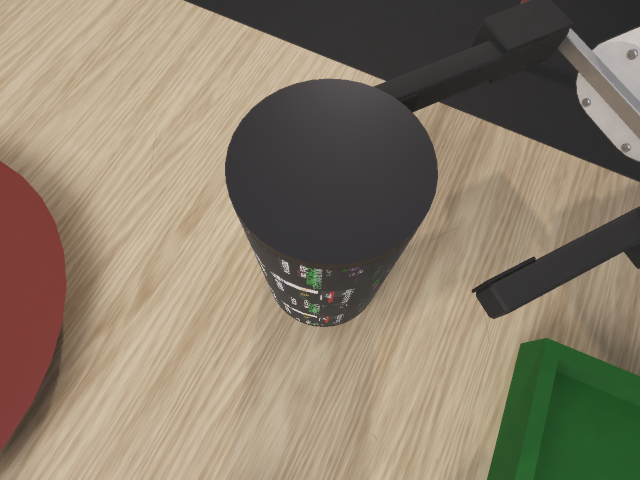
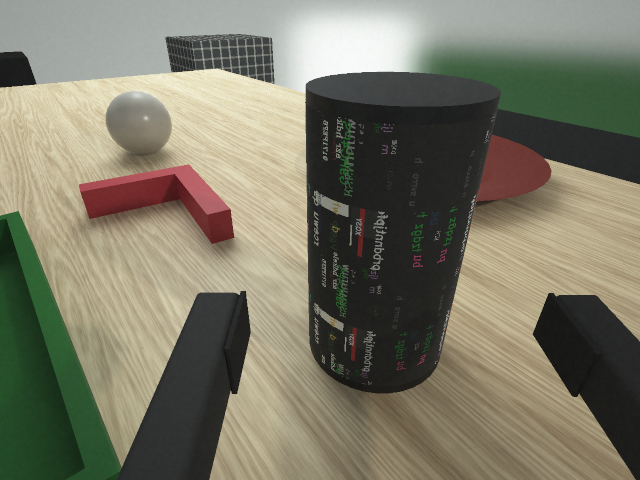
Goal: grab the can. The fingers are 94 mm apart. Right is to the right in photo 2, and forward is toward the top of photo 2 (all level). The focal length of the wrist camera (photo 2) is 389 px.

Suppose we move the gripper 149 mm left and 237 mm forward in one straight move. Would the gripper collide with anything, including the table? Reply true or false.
true

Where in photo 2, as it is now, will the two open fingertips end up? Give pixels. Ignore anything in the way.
(116, 122) and (227, 122)

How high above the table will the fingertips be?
61 mm
